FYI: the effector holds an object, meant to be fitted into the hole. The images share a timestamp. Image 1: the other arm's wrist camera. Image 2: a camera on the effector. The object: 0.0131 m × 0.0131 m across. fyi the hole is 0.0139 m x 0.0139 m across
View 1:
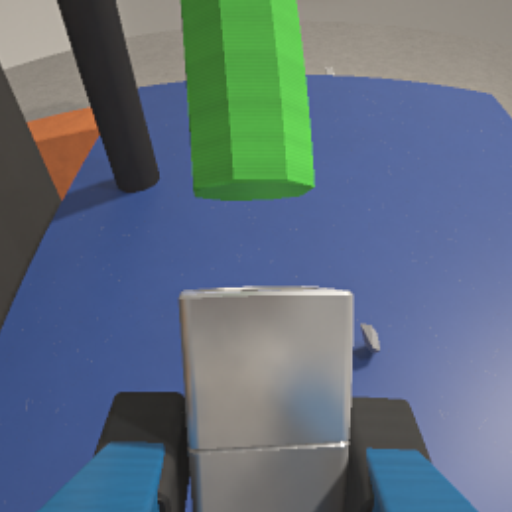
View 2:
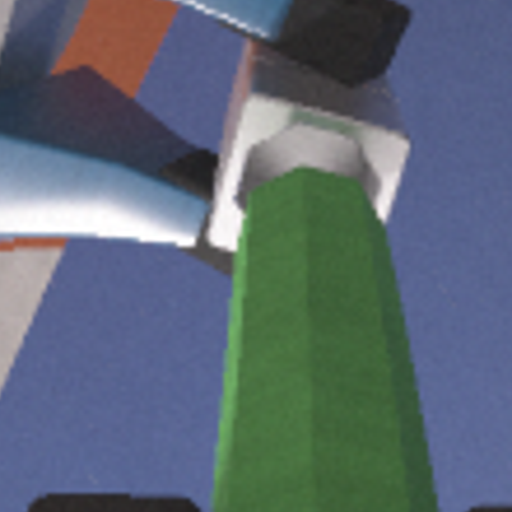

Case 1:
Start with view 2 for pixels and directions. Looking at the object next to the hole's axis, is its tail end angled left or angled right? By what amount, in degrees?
0 degrees
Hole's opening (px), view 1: (257, 288)
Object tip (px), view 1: (252, 192)
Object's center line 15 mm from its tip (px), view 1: (243, 75)
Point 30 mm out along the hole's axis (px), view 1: (242, 50)
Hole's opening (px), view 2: (308, 191)
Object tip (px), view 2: (311, 232)
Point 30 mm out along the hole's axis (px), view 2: (314, 317)
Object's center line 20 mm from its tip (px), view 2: (315, 324)
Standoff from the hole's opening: 11.4 mm
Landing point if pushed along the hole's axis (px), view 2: (308, 191)
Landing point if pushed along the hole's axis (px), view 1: (256, 288)
